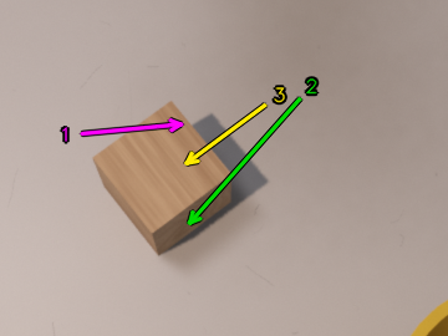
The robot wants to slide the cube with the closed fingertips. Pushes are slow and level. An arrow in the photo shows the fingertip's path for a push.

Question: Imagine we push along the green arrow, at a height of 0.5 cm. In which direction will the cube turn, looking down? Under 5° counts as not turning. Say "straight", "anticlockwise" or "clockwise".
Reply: clockwise
